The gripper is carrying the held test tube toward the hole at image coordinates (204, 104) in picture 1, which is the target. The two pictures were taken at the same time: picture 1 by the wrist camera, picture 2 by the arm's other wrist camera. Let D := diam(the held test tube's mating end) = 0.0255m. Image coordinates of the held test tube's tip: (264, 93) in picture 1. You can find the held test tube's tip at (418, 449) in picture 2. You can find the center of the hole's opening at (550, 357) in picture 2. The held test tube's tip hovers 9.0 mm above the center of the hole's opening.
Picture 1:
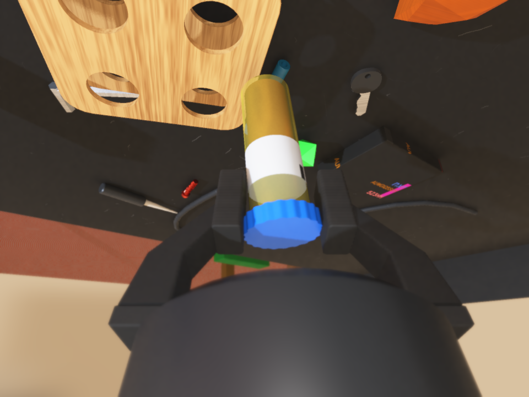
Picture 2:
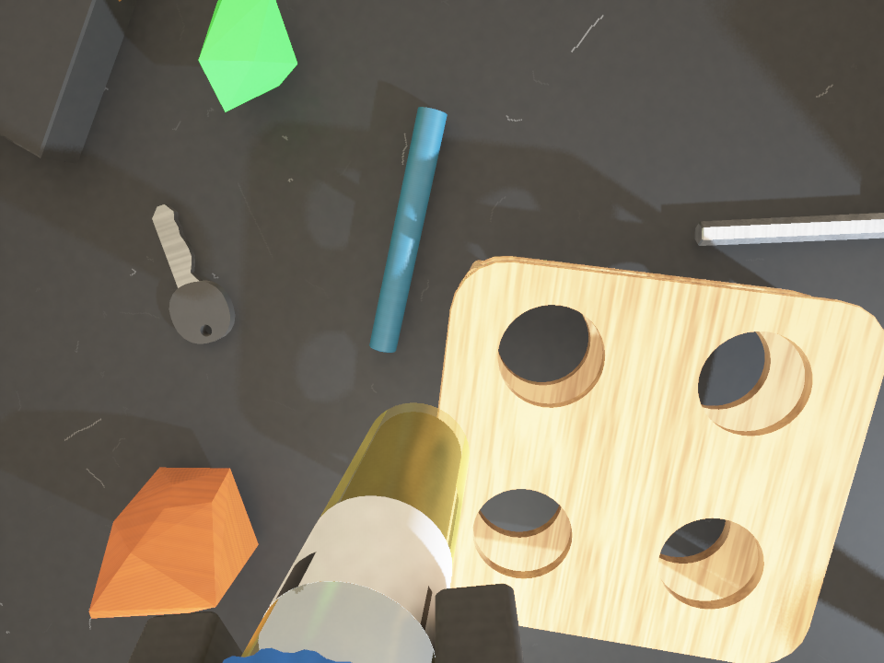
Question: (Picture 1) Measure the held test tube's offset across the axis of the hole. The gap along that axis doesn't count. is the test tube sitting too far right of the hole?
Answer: yes
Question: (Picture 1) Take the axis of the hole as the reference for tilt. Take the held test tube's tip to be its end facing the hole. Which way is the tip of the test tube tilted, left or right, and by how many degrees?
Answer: Left, 2 degrees
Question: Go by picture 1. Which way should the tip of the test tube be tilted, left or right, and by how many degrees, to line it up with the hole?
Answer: Right, 2 degrees
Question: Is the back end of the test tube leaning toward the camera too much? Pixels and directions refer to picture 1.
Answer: Yes
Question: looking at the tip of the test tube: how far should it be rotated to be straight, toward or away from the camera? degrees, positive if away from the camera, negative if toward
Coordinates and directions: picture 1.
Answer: -5°
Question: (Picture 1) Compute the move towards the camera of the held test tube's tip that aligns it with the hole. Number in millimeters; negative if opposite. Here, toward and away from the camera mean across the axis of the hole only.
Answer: -20
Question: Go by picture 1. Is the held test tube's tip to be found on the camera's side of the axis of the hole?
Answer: yes
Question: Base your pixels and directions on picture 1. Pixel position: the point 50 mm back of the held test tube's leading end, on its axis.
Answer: (275, 171)
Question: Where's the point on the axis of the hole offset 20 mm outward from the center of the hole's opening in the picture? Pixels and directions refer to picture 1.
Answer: (203, 132)
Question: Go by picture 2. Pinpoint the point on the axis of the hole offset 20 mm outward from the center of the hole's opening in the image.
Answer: (561, 379)
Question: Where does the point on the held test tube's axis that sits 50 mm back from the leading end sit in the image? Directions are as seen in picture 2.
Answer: (363, 604)
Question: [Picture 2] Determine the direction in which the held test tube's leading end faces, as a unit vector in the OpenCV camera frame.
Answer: [0.13, -0.28, 0.95]
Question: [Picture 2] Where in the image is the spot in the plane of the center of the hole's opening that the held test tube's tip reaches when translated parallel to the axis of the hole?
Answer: (422, 435)
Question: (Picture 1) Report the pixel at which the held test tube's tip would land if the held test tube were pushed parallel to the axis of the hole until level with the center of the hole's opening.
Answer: (264, 80)
